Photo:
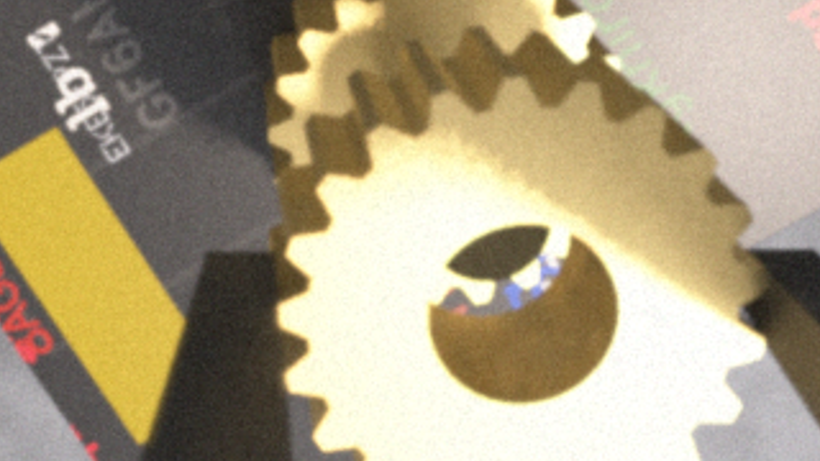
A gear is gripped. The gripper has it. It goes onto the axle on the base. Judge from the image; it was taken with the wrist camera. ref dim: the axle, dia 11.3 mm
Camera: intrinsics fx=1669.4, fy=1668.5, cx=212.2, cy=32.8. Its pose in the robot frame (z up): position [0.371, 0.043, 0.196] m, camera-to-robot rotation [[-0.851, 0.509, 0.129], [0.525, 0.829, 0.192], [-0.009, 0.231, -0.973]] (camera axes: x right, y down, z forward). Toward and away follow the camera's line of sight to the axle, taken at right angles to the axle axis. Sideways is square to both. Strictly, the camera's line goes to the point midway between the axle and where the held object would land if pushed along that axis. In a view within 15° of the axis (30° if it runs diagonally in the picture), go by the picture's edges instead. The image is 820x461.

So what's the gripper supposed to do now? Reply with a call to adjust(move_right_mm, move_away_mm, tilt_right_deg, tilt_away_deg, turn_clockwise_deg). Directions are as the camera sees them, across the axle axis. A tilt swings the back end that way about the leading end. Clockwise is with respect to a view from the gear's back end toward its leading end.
adjust(0.8, 0.0, -1, 1, 0)
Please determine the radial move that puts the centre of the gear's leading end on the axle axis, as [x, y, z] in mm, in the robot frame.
[-0.8, 0.1, 0.0]
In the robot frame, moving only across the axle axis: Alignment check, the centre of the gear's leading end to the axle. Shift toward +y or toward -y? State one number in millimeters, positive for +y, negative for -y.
+0.1
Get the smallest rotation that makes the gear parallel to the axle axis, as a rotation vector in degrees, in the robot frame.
[-1, 1, 0]
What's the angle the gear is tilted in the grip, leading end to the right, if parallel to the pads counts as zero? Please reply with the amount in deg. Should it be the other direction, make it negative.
-1
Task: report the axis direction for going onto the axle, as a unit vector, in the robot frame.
[0.00, 0.00, -1.00]
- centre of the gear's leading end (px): (483, 235)
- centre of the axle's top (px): (487, 221)
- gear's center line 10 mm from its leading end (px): (504, 277)
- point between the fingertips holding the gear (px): (505, 272)
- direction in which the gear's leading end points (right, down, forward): [-0.01, -0.21, 0.98]
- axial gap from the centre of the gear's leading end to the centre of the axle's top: 2.5 mm
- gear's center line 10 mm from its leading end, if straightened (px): (502, 279)
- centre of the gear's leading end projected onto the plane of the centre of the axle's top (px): (478, 225)
